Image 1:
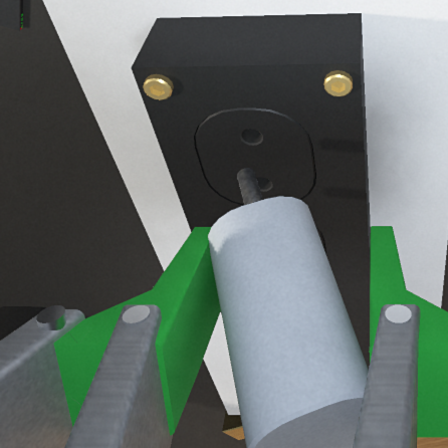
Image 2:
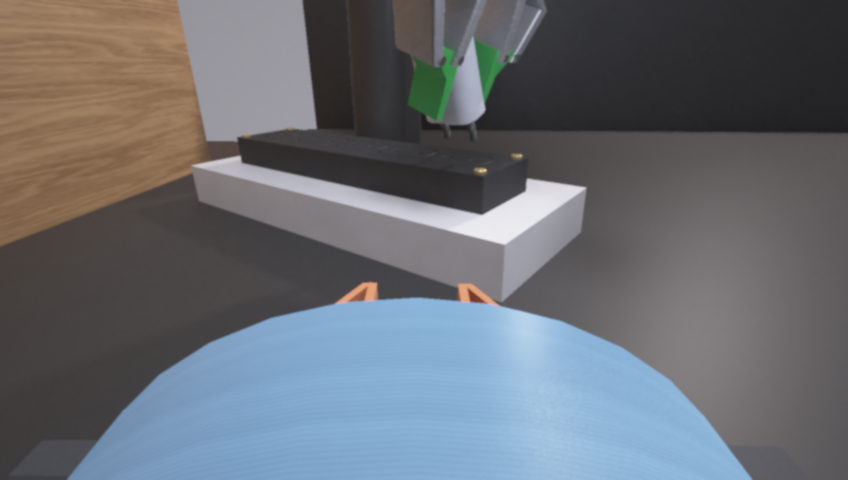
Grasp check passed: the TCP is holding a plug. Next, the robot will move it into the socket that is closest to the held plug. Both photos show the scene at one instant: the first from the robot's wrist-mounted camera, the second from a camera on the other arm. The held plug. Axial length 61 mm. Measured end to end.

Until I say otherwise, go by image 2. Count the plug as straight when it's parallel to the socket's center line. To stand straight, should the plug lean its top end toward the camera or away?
away
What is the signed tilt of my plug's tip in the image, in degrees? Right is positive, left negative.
11°
